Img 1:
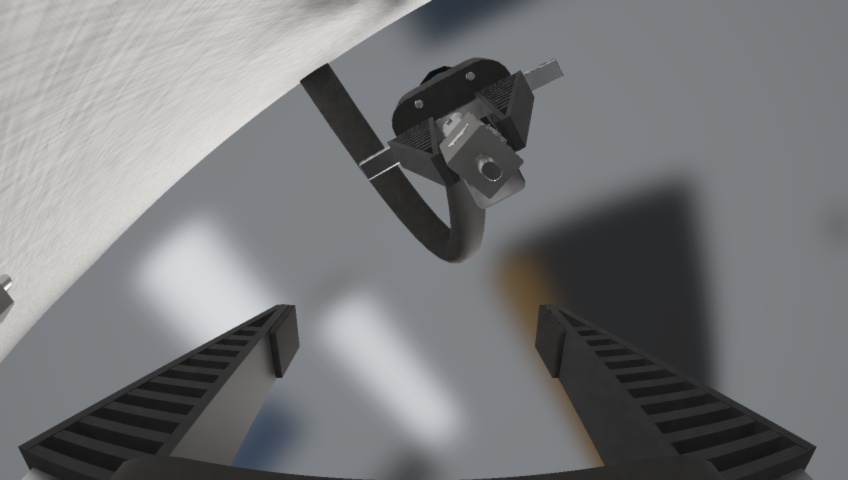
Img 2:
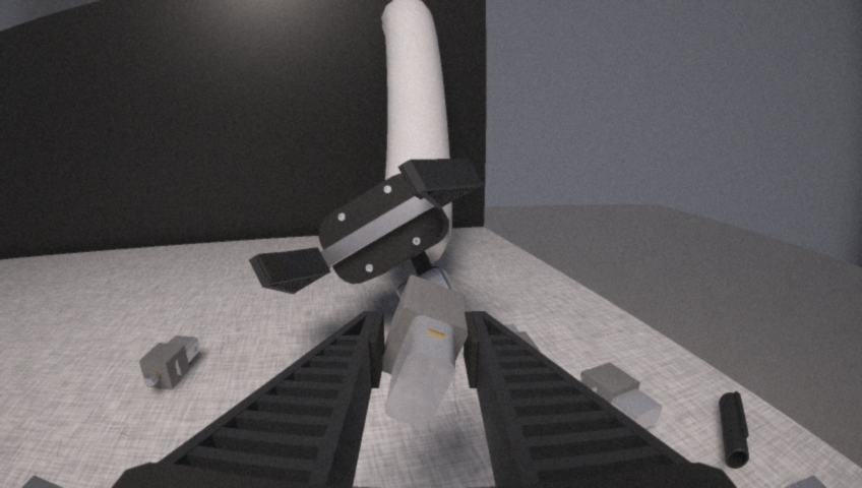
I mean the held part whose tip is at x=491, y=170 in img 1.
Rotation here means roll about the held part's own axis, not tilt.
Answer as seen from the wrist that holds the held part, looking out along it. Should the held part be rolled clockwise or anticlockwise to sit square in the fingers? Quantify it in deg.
21° anticlockwise
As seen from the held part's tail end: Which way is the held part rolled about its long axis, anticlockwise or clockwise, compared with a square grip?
Clockwise
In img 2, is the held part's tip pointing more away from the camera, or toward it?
Away
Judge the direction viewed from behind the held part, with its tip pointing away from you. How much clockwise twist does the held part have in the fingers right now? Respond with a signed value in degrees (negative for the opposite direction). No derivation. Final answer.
21
